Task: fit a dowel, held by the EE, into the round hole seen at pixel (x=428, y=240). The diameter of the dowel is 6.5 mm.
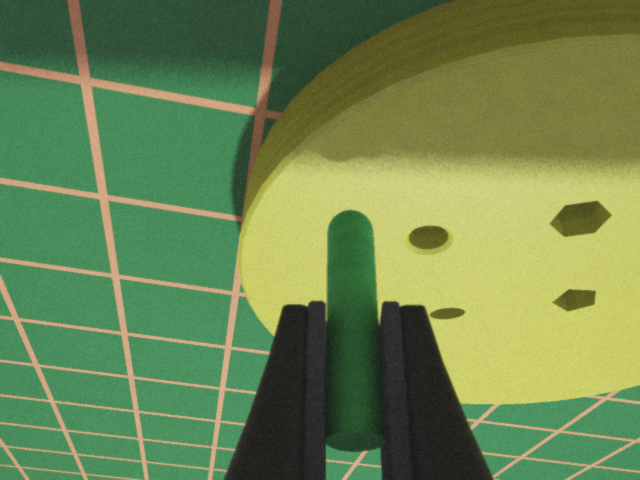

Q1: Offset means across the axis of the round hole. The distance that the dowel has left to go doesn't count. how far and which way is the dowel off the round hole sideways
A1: 12.1 mm left
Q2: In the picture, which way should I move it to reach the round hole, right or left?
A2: right
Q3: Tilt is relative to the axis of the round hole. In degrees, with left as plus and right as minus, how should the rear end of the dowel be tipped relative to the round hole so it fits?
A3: +2°
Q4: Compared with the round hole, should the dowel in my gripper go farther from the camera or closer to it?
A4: It should go farther from the camera.
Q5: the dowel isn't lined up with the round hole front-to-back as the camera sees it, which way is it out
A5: forward, toward the camera
